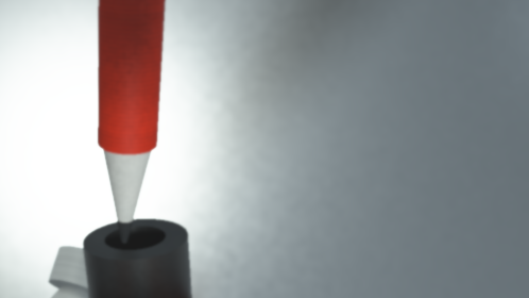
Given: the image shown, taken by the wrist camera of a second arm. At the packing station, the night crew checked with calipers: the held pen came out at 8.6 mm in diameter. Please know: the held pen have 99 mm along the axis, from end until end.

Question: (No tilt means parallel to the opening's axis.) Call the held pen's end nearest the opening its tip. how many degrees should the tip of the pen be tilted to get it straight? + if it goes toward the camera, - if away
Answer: +6°

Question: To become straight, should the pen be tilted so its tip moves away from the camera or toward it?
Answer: It should be tilted so its tip moves toward the camera.

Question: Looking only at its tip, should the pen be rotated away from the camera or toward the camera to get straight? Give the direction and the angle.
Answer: Toward the camera, 6°

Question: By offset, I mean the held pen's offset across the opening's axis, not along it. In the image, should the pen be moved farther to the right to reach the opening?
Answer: Yes

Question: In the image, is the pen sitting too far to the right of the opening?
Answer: No

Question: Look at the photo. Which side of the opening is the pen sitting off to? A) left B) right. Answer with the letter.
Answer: A

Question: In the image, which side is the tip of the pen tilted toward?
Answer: Left

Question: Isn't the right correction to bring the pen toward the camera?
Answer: No

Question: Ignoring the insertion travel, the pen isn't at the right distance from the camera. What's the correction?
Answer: Move it farther from the camera.

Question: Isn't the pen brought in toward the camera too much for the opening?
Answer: Yes
